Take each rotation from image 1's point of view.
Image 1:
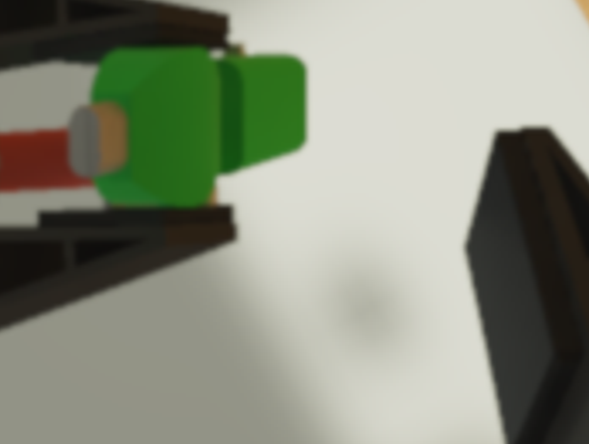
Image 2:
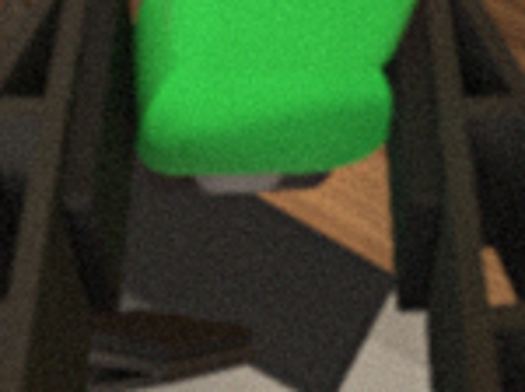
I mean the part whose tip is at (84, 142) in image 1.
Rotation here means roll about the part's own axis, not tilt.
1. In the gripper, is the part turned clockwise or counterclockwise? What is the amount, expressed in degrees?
clockwise, 5°
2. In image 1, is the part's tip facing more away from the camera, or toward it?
toward
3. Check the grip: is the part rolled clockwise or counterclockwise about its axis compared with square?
clockwise
